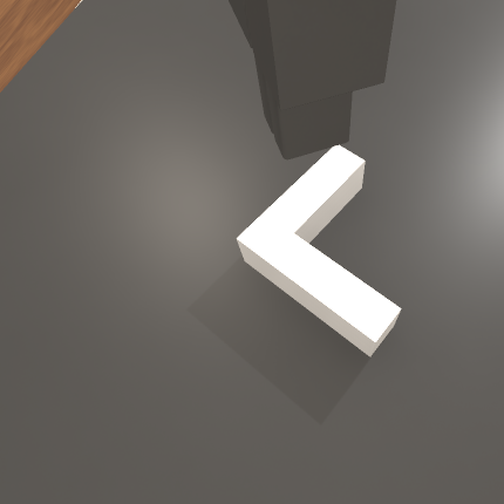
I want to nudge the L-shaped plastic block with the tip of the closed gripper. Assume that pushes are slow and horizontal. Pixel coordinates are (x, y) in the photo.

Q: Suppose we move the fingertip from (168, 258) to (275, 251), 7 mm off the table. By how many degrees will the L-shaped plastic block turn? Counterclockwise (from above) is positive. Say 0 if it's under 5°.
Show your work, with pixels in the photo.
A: In the photo, it goes mostly right.
The center of mass is at (316, 245).
The push's line passes through the center of mass.
Pushing right, through the center of mass, slides it with almost no turn.
Answer: 0
